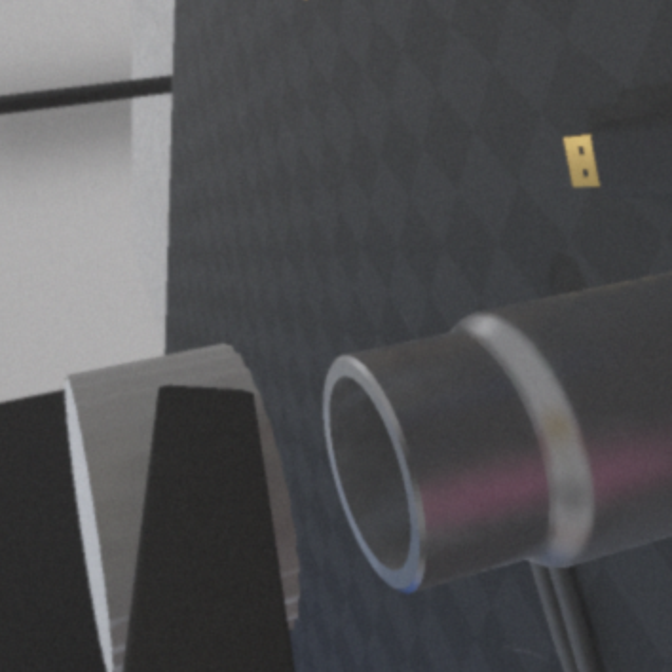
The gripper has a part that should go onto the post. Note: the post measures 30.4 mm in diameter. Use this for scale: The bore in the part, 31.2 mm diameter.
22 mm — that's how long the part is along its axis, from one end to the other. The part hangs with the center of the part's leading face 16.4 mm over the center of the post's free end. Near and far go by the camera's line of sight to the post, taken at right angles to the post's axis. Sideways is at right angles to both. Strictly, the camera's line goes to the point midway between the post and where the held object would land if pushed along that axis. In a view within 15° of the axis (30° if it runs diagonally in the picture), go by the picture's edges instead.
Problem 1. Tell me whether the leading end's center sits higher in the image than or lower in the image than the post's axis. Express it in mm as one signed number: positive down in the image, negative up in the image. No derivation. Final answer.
-2
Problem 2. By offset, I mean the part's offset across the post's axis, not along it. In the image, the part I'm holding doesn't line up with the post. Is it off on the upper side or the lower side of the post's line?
upper
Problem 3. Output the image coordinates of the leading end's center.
[250, 479]
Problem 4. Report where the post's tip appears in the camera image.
[366, 469]
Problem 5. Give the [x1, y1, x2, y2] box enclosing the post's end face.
[323, 361, 418, 588]
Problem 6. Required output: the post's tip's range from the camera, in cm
13.3 cm
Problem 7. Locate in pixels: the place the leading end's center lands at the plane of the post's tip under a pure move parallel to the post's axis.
[363, 451]
